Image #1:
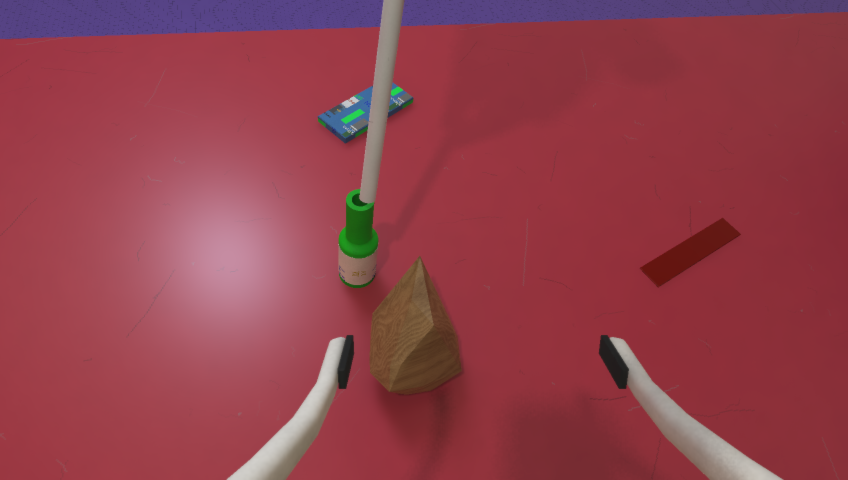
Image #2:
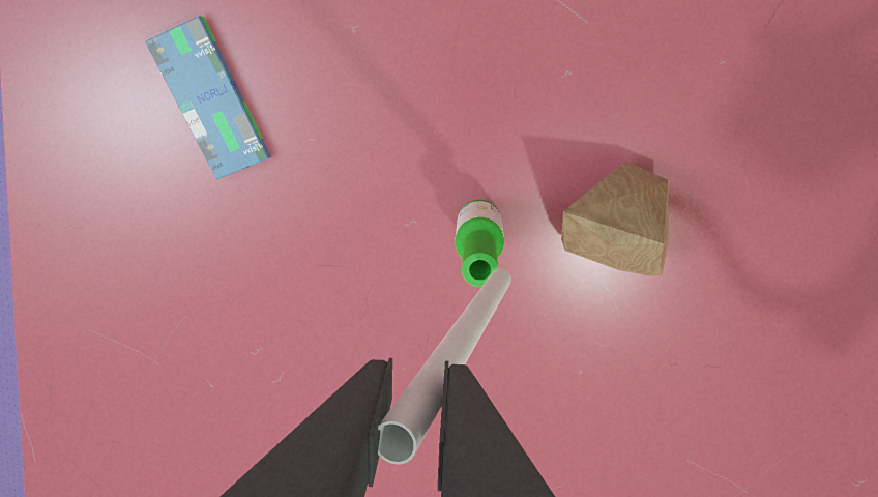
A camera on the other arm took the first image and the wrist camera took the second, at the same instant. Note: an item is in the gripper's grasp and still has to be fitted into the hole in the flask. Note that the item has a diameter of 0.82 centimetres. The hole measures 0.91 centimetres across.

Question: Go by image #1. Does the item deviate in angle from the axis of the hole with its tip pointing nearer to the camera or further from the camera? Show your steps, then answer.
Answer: If it were straight, the item would be seen about 40° from end-on
It's seen about 53° from end-on
Its rear end leans 53 - 40 = 13° further from the camera, so its tip points nearer to the camera
Answer: nearer
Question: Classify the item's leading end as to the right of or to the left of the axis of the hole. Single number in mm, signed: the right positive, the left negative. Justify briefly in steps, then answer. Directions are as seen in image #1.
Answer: Tip at [367, 198], hole at [360, 199]
Gap along the axis ≈ 10.3 mm
Pushed straight in, it lands at [366, 210]
Its miss has a component of 7.0 px to the right
Scale that way ≈ 1.9 px/mm
Offset = 7.0 / 1.9 = 3.7 mm
Answer: 3.7
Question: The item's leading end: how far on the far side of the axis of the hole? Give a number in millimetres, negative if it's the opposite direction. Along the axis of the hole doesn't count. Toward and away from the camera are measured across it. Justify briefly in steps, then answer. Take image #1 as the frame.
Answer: Image #1: tip at [367, 198], hole at [360, 199]
Image #2: tip at [500, 278], hole at [480, 270]
Let g be the gap along the axis, d the offset away from image #1's camera, and s the offset to the right in image #1
s ≈ 3.7 mm
In image #1 it looks 1.0 mm out along the axis: 0.64 g + 0.77 d - 0.01 s = 1.0
In image #2 it looks 8.1 mm across the axis (right is positive): -0.9 d + 0.44 s = 8.1
Solving: g = 10.3 mm, d = -7.2 mm
Answer: -7.2
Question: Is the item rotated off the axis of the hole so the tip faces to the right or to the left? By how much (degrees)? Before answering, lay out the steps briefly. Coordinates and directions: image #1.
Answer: Tip at [367, 198]
50 mm back along its center line: [379, 110]
If it were straight, that would be at [371, 125]
The difference has a component of 6.9 px to the right
At about 2.26 px/mm, that's 6.9 / 2.26 = 3.1 mm
Its rear end leans asin(3.1 / 50) = 4° that way, so its tip points to the left
Answer: 4 degrees left
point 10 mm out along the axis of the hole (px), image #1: [360, 187]
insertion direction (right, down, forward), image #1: [-0.12, 0.58, 0.81]
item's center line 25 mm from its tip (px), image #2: [490, 294]
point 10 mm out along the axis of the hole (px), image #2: [480, 279]
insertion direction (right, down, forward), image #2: [0.07, -0.34, 0.94]
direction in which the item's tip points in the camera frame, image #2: [0.26, -0.19, 0.95]
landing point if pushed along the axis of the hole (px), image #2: [499, 269]
